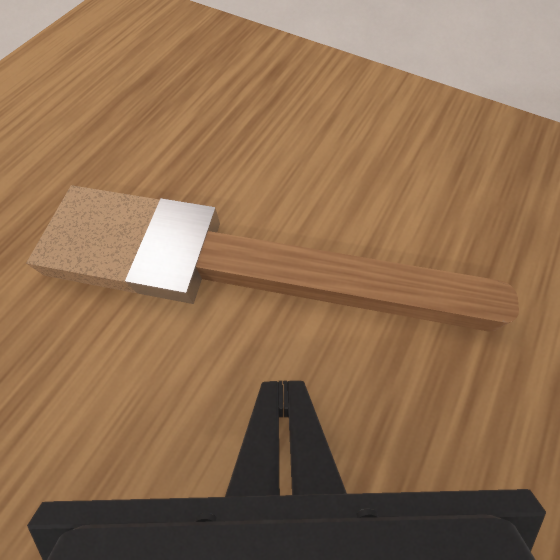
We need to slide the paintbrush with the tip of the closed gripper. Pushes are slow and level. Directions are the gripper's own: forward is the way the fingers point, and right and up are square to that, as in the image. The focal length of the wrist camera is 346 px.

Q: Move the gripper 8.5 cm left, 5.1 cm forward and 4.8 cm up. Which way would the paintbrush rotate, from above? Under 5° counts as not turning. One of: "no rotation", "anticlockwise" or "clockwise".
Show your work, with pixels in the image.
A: The push goes from (283, 384) to (95, 232).
In the image, it goes mostly left.
The center of mass is at (224, 258).
The push's line passes below the center of mass.
Pushing left, below the center of mass, turns it clockwise.
Answer: clockwise
